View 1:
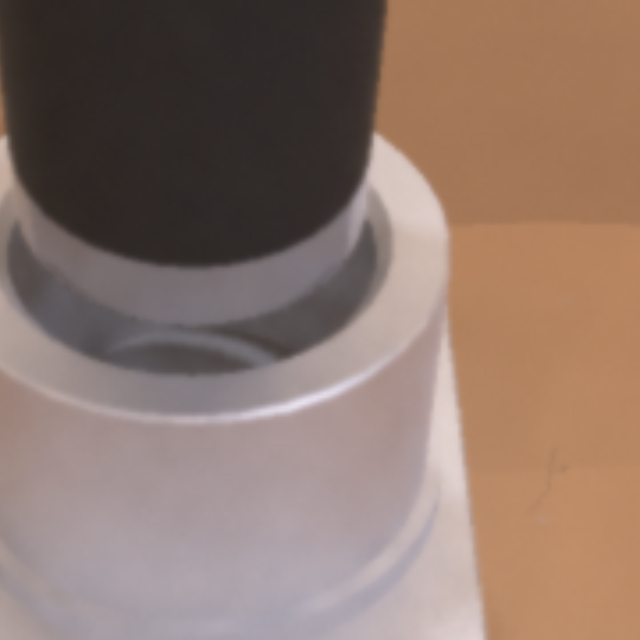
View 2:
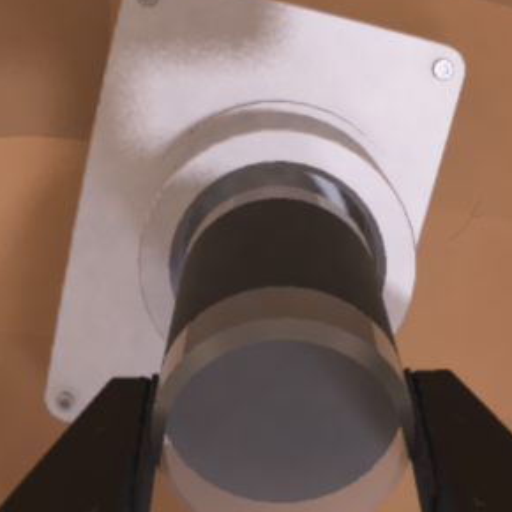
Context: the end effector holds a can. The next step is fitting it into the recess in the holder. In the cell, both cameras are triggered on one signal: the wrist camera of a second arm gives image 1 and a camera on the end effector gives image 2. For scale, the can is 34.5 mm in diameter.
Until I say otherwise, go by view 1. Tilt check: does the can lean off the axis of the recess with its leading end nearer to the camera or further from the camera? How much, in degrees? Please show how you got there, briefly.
If it were straight, the can would be seen about 53° from end-on
It's seen about 48° from end-on
Its tail end leans 53 - 48 = 5° nearer to the camera, so its leading end points further from the camera
Answer: further, 5 deg
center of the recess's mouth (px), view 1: (192, 236)
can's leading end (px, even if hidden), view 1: (191, 210)
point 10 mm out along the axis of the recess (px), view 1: (189, 148)
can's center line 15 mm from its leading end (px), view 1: (190, 80)
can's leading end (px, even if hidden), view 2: (278, 273)
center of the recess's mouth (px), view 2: (277, 268)
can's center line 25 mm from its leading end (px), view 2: (279, 330)
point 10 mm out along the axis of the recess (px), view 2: (278, 283)
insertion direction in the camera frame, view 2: [-0.04, -0.31, 0.95]
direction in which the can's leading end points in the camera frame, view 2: [-0.03, -0.41, 0.91]
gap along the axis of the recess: 3.1 mm
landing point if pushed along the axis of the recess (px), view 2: (277, 268)
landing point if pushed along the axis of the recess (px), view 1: (192, 235)
